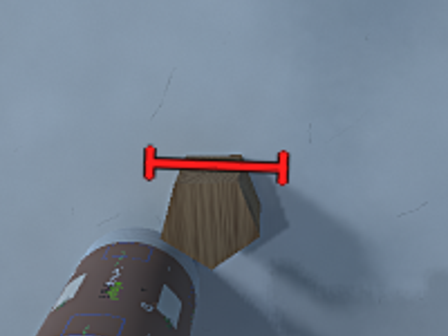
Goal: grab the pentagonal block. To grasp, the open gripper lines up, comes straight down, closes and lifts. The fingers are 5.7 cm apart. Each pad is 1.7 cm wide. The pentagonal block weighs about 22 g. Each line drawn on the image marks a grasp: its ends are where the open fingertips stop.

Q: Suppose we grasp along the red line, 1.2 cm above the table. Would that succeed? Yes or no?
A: Yes
